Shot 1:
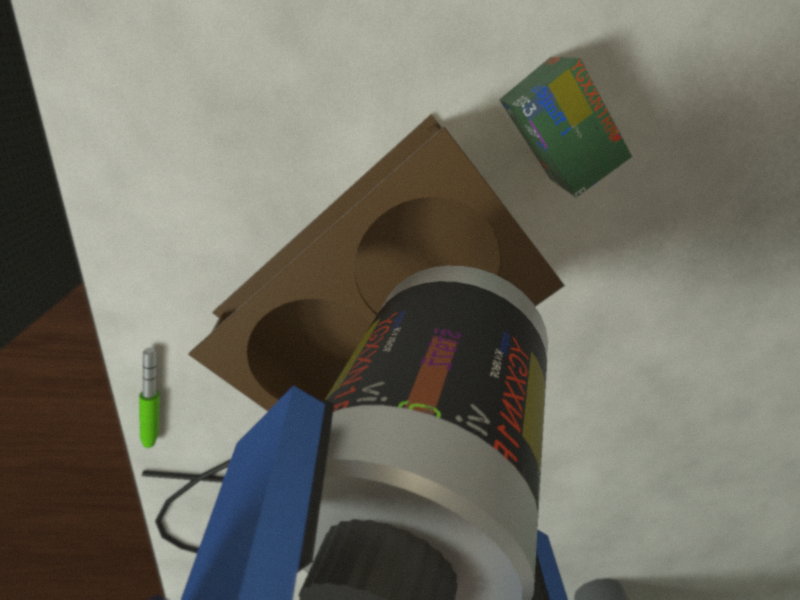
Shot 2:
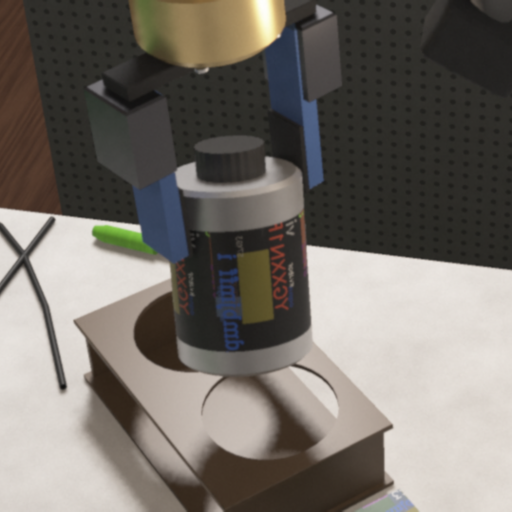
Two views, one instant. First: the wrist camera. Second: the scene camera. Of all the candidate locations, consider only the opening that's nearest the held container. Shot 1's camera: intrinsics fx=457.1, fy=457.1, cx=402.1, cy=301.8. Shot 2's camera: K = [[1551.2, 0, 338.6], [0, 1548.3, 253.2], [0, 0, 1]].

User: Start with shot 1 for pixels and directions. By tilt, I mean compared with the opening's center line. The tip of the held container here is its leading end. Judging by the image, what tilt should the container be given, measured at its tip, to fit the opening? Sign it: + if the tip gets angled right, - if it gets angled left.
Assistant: -21°

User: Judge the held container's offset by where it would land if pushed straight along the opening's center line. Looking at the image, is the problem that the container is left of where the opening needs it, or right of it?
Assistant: It's right of it.

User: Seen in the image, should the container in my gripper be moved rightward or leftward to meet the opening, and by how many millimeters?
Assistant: Leftward, 4 mm

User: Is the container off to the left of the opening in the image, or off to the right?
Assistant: It's off to the right.

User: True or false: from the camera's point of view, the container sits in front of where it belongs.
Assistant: False

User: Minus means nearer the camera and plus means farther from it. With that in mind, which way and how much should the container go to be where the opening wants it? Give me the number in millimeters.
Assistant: -8 mm

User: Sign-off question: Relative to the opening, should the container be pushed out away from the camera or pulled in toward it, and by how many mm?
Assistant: In toward the camera, 8 mm
